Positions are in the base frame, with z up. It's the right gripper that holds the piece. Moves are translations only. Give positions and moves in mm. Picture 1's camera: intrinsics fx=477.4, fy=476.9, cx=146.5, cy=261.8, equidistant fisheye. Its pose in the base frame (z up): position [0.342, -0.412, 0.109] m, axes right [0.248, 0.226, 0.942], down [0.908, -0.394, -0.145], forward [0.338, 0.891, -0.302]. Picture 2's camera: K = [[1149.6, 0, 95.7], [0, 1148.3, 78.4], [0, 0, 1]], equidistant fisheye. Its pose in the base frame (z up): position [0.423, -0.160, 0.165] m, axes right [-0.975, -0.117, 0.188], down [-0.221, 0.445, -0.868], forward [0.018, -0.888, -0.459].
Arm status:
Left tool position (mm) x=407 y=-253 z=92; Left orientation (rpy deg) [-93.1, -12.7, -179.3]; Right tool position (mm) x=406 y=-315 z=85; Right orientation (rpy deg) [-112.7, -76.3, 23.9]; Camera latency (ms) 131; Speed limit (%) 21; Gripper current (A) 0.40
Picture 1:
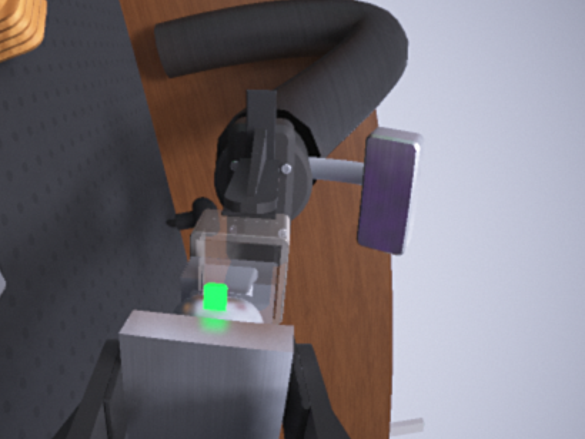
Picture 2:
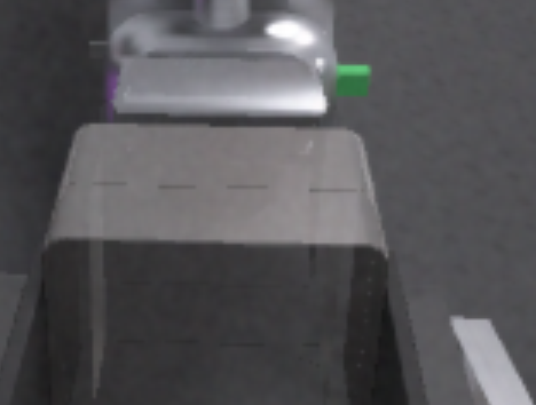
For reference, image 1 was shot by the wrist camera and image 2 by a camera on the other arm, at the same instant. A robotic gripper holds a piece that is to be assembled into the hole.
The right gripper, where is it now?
x=406 y=-315 z=85
